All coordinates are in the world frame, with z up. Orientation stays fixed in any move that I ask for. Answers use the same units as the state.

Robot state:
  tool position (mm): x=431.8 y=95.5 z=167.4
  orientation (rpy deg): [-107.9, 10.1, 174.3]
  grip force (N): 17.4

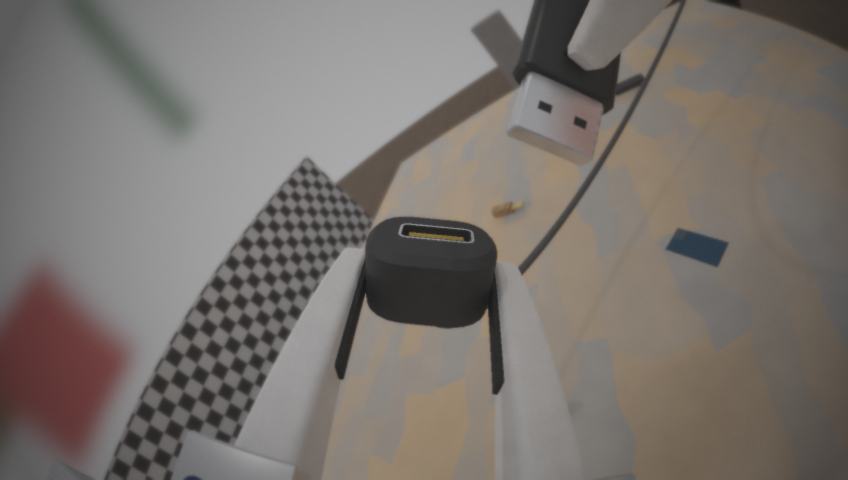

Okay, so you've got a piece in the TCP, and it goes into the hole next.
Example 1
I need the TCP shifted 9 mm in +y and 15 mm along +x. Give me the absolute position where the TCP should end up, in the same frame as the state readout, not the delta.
x=446.8 y=104.5 z=167.4

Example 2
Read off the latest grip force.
17.4 N
